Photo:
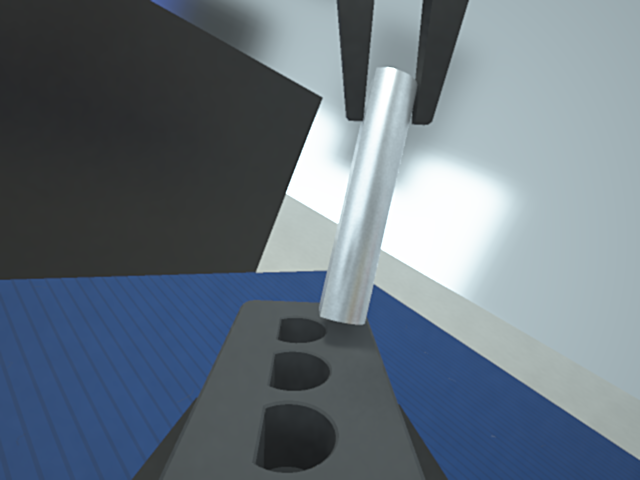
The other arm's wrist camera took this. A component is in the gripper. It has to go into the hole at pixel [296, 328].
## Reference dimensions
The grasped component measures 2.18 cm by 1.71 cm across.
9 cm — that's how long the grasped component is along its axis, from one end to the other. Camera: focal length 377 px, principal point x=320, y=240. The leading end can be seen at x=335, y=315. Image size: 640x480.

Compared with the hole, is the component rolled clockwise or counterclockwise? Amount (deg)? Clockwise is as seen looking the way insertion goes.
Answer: 2° clockwise
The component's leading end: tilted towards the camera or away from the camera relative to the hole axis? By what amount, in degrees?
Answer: 14° towards
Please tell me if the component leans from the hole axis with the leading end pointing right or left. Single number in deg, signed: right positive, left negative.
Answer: -10
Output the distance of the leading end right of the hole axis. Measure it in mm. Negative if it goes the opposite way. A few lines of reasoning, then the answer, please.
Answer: Leading end at x=335, y=315, hole at x=296, y=328
Gap along the axis ≈ 5.8 mm
Pushed straight in, it lands at x=334, y=330
Its miss has a component of 38.1 px right
Scale that way ≈ 2.68 px/mm
Offset = 38.1 / 2.68 = 14.2 mm
Final answer: 14.2
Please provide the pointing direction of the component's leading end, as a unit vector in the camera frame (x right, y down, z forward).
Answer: [-0.22, 0.97, -0.03]
